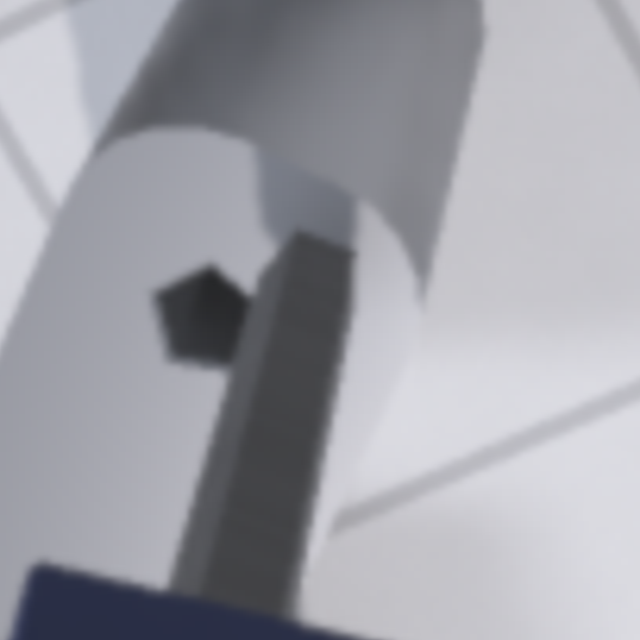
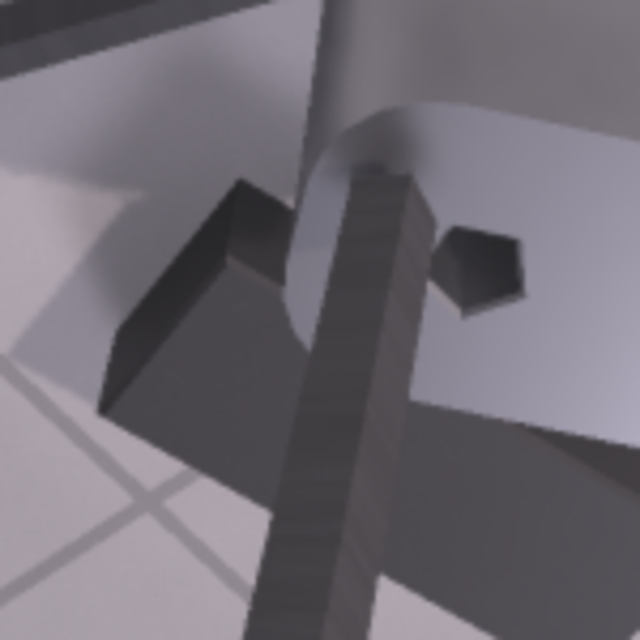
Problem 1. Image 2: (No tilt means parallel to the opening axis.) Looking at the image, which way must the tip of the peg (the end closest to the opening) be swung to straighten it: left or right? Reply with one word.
left
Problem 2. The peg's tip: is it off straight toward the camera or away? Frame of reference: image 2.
Away, by 2.6°.
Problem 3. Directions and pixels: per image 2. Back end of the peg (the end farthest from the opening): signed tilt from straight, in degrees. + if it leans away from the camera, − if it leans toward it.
-2.6°
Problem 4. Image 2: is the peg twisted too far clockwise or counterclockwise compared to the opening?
counterclockwise
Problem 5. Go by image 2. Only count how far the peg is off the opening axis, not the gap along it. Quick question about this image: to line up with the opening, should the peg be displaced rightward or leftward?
It should be displaced rightward.
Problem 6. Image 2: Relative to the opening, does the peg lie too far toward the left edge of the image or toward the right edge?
It lies too far toward the left edge.
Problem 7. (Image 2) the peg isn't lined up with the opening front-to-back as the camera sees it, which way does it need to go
back, away from the camera
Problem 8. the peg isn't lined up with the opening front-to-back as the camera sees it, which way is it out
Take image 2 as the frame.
forward, toward the camera
